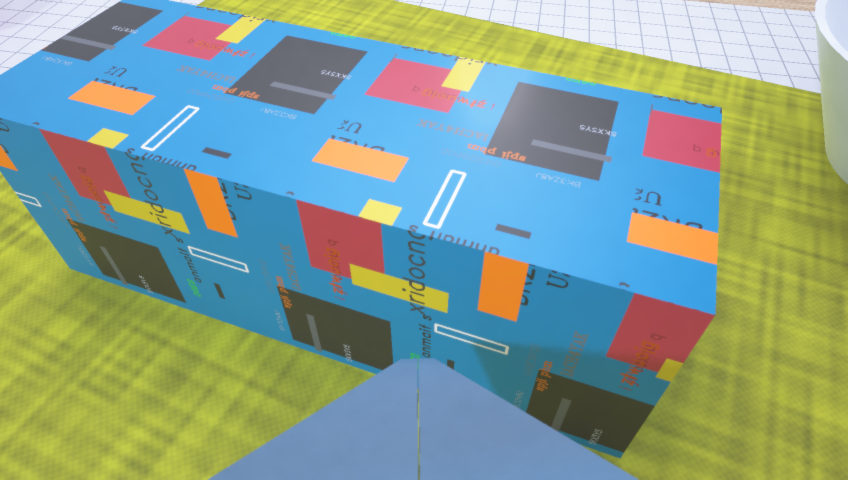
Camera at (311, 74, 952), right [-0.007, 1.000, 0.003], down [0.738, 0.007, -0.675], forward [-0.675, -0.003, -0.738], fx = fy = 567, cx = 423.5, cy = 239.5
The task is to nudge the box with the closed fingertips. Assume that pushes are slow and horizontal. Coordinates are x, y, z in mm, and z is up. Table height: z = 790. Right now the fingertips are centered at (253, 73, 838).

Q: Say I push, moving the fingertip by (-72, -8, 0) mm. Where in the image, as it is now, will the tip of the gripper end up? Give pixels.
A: (394, 177)

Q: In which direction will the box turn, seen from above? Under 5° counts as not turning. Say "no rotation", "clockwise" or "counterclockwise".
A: counterclockwise
